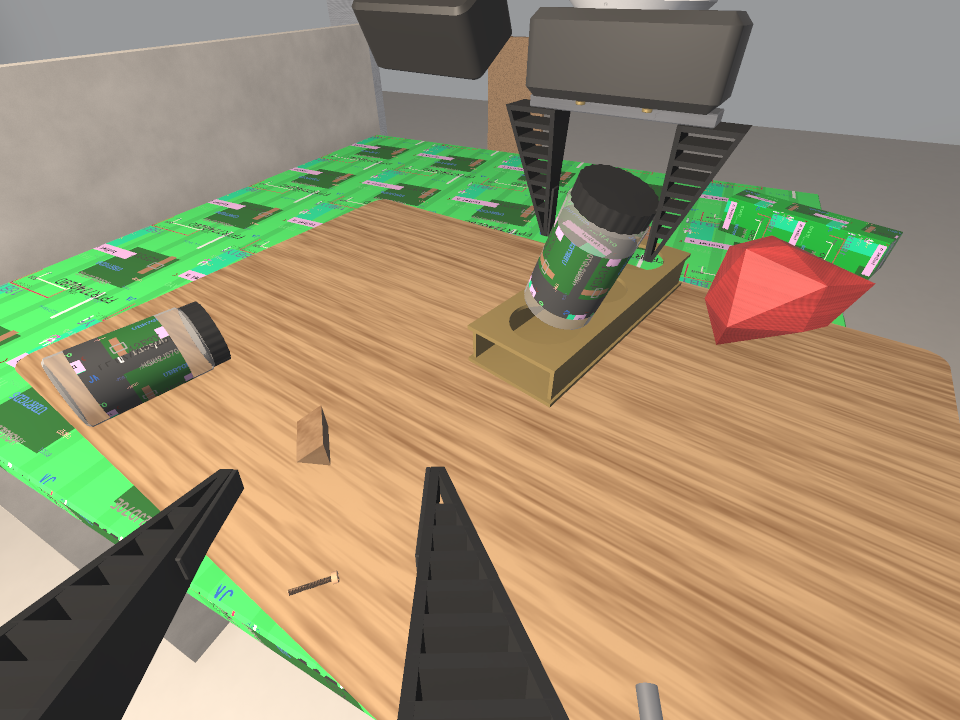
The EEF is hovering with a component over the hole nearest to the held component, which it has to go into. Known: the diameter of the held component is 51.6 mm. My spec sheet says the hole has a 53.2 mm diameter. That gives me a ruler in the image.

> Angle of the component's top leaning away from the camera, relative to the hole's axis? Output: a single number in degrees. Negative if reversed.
-10
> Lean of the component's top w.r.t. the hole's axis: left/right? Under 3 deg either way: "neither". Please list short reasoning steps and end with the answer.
Leading end at [557, 303]
50 mm back along its center line: [586, 250]
If it were straight, that would be at [565, 238]
The difference has a component of 22.1 px right
At about 1.59 px/mm, that's 22.1 / 1.59 = 13.9 mm
Its top leans asin(13.9 / 50) = 16° that way, so its leading end points left
Answer: right
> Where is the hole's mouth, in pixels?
[545, 322]
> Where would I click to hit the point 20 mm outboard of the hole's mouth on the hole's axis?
[547, 299]
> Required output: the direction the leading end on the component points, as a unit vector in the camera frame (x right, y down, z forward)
[-0.24, 0.59, 0.77]
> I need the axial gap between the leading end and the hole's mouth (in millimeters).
16.0 mm
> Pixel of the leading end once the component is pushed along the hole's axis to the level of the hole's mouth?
[555, 322]
